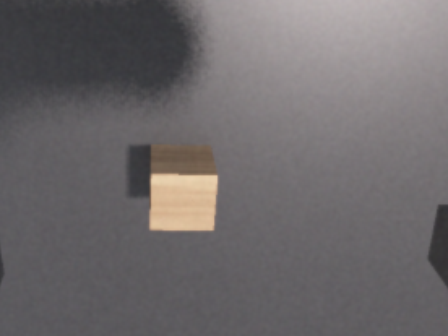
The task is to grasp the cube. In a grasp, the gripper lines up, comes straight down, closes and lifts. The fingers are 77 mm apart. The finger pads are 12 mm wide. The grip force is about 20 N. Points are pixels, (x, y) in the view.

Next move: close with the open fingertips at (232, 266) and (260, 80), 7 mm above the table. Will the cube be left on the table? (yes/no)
yes
